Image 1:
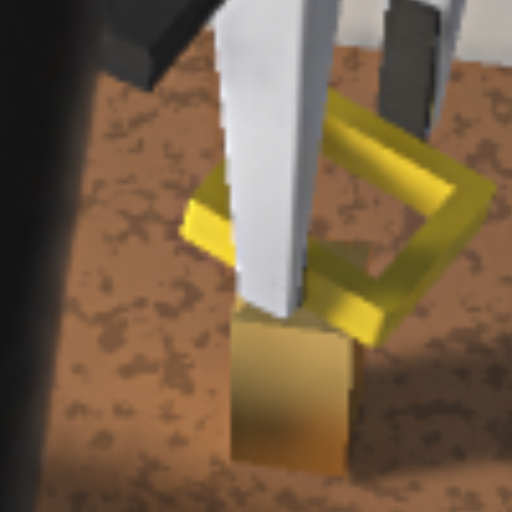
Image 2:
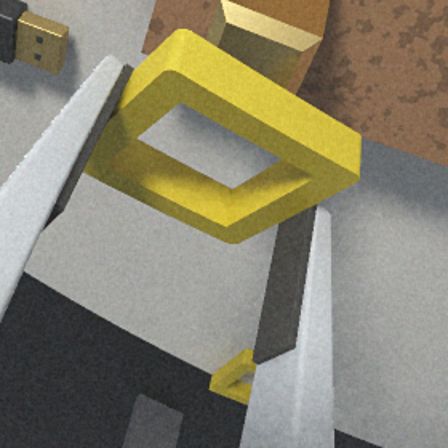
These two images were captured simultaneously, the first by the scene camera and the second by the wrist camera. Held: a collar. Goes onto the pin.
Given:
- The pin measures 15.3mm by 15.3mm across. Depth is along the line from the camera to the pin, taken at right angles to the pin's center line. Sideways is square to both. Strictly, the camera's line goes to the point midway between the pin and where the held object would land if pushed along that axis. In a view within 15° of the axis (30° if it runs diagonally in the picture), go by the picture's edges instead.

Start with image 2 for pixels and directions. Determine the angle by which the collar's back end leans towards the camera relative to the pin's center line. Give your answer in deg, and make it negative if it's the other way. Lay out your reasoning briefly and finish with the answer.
If it were straight, the collar would be seen about 43° from end-on
It's seen about 55° from end-on
Its back end leans 55 - 43 = 12° farther from the camera, so its leading end points closer to the camera
So: -12
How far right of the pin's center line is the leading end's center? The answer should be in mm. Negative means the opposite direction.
-2.2
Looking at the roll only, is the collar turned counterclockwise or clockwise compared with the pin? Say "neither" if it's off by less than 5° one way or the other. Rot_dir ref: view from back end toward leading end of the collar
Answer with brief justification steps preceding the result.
Across its leading end, its midline runs from (123, 79) to (297, 176)
Matched to the pin, that would run from (111, 99) to (315, 160)
So it's rolled about 21° clockwise
So: clockwise
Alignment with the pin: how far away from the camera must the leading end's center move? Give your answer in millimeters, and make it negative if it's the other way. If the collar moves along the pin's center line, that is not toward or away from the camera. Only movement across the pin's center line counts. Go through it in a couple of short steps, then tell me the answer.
Image 2: leading end at (214, 131), pin at (252, 67)
Image 1: leading end at (333, 228), pin at (301, 271)
Let g be the gap along the axis, d the offset away from image 2's camera, and s the offset to the right in image 2
s ≈ -2.2 mm
In image 2 it looks 9.8 mm out along the axis: 0.61 g + 0.79 d + 0.01 s = 9.8
In image 1 it looks 3.7 mm across the axis (right is positive): 1.0 d + 0.09 s = 3.7
Solving: g = 11.1 mm, d = 3.9 mm
So: -3.9
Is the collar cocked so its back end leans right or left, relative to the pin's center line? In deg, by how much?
right, 5°
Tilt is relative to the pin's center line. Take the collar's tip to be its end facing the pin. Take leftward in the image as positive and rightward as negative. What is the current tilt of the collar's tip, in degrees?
5°
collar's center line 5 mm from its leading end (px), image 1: (342, 200)
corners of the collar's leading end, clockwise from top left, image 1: (291, 110), (486, 222), (377, 352), (176, 235)
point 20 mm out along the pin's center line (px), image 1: (305, 163)
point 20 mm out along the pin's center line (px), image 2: (222, 163)
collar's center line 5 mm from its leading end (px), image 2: (207, 162)
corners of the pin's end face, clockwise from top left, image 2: (226, 22), (302, 51), (276, 108), (204, 81)
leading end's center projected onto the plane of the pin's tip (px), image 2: (231, 82)
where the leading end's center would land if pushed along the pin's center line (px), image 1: (330, 287)
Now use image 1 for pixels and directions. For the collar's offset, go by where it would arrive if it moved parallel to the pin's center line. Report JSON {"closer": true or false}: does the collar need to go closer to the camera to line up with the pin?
{"closer": false}
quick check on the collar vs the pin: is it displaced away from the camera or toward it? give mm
toward the camera, 2.5 mm
